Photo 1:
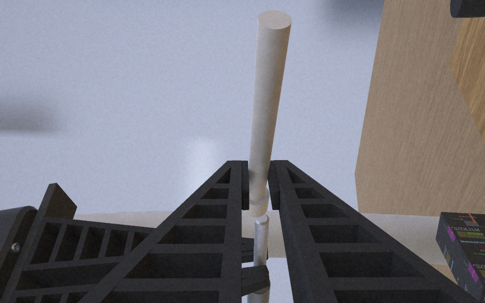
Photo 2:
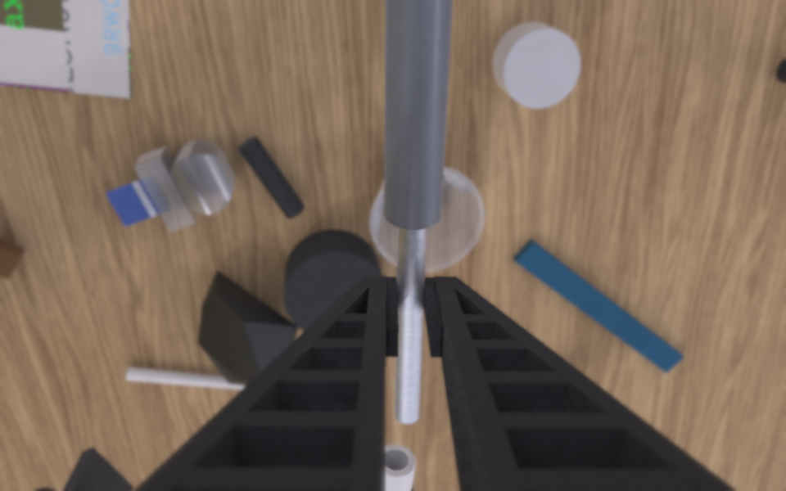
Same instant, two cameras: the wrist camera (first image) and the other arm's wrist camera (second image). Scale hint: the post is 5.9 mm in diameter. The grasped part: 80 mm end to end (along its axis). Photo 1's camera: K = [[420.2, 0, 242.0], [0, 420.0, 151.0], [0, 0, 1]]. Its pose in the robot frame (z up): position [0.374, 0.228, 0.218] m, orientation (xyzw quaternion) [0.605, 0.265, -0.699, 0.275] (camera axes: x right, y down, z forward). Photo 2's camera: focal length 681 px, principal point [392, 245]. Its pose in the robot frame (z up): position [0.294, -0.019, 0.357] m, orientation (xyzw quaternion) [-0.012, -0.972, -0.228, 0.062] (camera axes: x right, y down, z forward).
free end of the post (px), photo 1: [262, 218]
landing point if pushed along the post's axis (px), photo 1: [254, 223]
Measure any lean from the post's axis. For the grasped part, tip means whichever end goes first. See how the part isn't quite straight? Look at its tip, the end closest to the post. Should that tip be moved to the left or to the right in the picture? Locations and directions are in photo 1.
Right
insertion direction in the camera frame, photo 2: [0.01, -0.87, -0.50]
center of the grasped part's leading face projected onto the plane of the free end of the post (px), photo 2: [396, 427]
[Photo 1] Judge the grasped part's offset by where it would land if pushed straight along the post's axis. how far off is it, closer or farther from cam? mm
closer, 3 mm
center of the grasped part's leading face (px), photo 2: [395, 459]
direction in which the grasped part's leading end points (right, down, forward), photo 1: [-0.04, 0.64, 0.76]
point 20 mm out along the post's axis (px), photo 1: [263, 185]
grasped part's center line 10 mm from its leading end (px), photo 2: [391, 486]
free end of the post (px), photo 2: [406, 417]
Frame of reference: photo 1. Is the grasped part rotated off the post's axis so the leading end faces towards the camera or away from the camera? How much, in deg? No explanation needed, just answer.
5 deg away
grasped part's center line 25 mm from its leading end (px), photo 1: [259, 165]
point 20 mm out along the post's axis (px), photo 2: [405, 475]
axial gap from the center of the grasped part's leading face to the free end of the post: 11 mm
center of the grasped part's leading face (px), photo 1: [254, 206]
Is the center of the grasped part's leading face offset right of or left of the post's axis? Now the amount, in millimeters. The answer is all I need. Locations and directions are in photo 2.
2 mm left
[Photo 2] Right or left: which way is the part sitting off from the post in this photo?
left
